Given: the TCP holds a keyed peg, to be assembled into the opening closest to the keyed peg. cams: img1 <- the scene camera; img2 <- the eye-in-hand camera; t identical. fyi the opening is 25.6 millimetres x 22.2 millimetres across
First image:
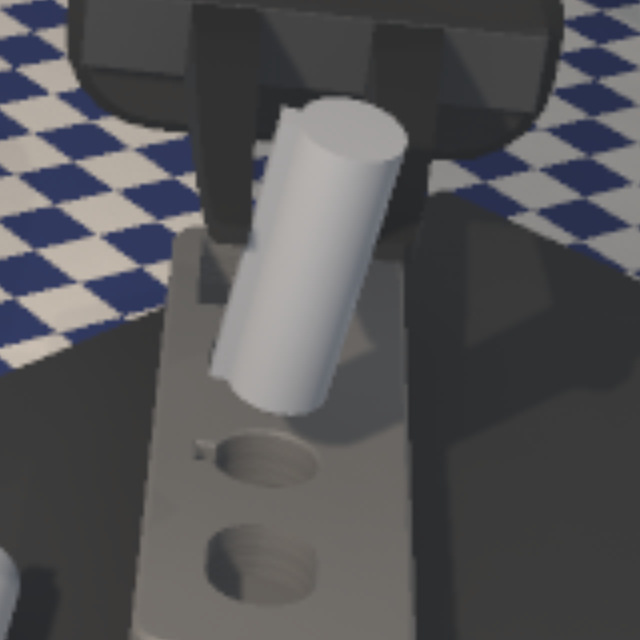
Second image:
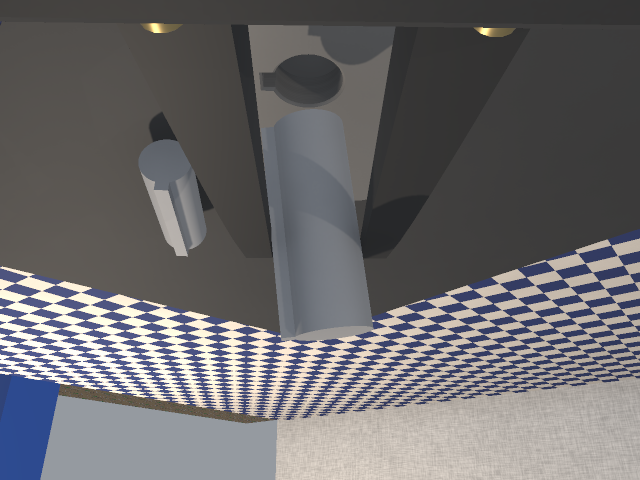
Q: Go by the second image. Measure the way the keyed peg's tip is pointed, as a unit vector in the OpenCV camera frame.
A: [-0.12, -0.94, 0.31]
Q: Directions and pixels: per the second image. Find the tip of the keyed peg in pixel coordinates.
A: (307, 128)
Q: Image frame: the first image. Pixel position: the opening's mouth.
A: (266, 457)
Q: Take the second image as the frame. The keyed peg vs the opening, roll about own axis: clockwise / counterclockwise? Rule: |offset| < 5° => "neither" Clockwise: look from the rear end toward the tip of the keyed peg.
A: neither
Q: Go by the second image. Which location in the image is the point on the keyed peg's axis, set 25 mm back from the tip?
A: (317, 204)
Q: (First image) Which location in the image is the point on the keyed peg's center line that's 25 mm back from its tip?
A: (306, 284)
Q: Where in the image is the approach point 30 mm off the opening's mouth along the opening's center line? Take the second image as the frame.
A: (307, 160)
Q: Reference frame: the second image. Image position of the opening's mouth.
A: (308, 82)
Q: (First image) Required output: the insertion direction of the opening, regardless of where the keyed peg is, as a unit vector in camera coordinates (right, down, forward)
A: [-0.08, 0.81, 0.58]
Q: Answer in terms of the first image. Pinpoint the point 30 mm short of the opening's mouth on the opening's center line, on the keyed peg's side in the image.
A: (283, 331)
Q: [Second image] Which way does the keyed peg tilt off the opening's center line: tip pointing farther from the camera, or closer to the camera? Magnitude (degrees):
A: 8° closer
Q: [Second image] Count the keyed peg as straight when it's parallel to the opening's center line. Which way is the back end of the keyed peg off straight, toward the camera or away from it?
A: Away from the camera, by 8°.
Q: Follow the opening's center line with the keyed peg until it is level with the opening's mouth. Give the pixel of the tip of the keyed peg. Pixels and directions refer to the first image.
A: (266, 457)
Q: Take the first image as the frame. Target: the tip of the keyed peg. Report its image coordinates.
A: (277, 381)
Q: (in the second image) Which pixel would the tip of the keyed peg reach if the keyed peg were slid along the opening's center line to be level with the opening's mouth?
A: (308, 82)
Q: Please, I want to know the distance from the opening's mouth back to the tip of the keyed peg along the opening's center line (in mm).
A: 18
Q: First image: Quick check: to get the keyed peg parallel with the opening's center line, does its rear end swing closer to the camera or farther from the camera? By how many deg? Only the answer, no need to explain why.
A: 8° farther
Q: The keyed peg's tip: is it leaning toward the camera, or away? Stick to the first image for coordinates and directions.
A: away
